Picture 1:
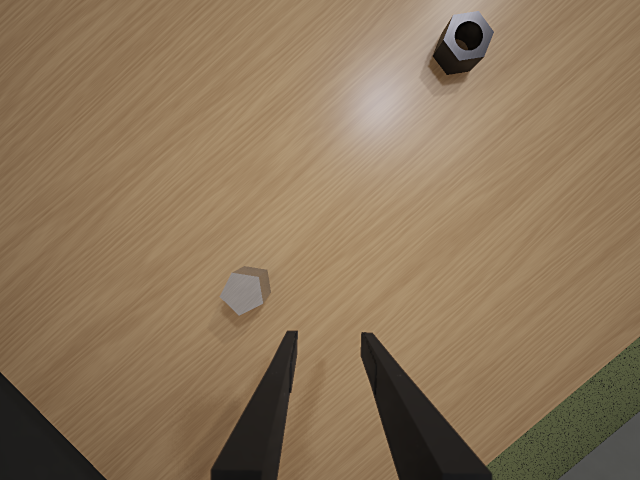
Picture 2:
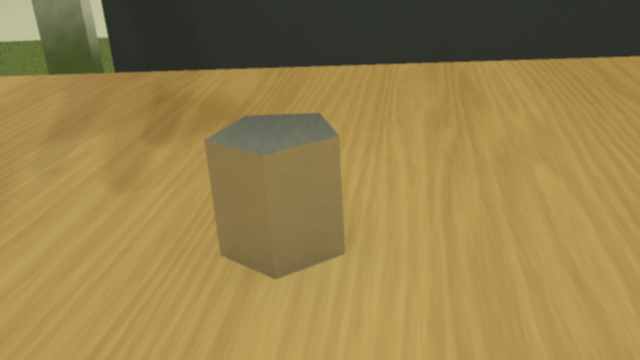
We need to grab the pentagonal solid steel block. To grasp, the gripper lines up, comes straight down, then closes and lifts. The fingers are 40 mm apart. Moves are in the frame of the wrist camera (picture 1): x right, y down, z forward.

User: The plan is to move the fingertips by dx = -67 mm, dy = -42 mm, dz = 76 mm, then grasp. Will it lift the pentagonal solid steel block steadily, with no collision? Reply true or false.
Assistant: true

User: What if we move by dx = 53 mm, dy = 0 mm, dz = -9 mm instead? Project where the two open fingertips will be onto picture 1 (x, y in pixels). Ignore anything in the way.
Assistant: (385, 348) and (451, 350)

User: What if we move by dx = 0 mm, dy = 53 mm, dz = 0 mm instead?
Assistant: (297, 426) and (360, 428)

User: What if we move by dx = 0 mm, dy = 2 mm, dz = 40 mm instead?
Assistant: (302, 323) and (352, 324)

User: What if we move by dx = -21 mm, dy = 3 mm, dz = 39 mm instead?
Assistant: (276, 325) and (326, 326)
